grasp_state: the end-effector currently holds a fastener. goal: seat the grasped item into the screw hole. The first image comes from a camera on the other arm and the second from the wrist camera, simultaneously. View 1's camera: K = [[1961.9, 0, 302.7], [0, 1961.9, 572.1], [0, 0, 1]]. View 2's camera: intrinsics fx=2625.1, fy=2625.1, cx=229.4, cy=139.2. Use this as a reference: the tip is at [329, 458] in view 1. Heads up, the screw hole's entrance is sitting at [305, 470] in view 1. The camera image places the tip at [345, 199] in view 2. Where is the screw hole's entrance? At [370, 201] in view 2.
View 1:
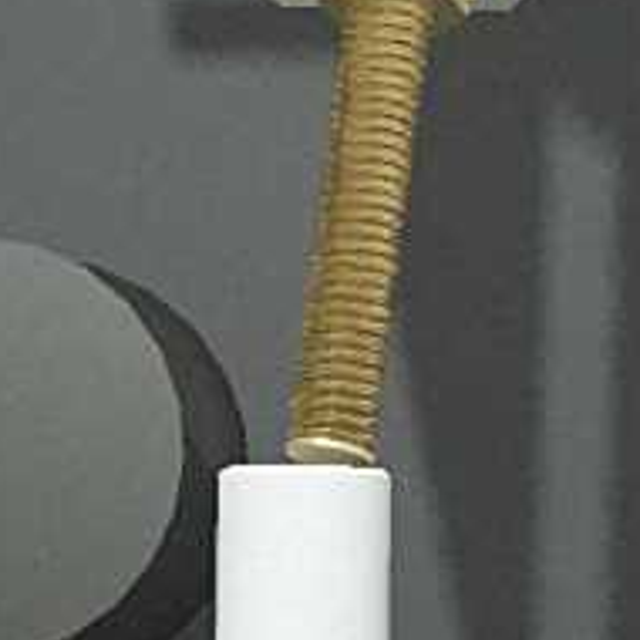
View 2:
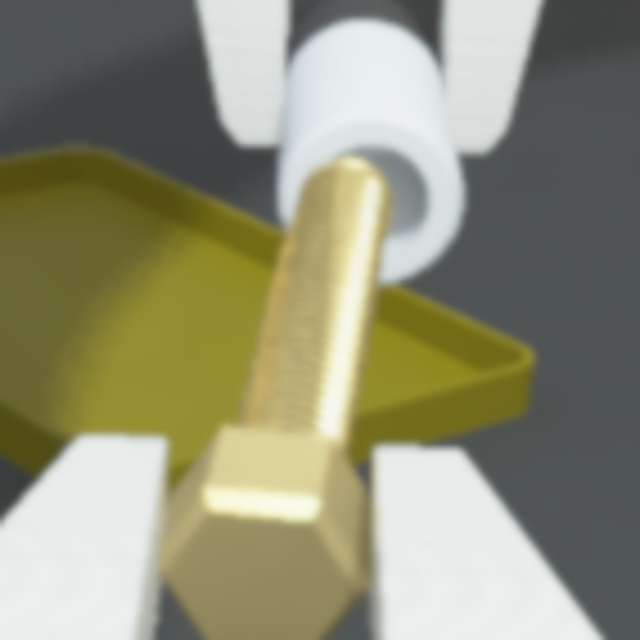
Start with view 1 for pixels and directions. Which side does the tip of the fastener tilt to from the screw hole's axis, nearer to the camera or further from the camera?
nearer
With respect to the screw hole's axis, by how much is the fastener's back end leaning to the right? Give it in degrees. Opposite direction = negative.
7
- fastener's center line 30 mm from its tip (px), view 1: [386, 34]
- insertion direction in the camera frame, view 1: [-0.02, 1.00, 0.00]
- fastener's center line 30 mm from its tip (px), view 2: [281, 485]
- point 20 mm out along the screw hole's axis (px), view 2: [379, 312]
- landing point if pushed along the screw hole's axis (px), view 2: [345, 195]
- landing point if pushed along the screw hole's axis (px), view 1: [329, 470]
